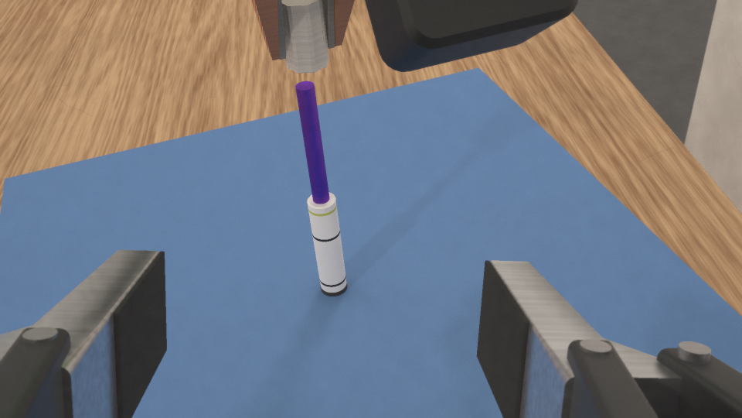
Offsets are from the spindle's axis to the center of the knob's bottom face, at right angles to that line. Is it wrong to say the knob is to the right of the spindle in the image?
No
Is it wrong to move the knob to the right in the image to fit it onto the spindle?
Yes
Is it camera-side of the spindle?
Yes.
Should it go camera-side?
No.
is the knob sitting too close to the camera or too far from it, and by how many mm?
too close to the camera, 1.1 mm
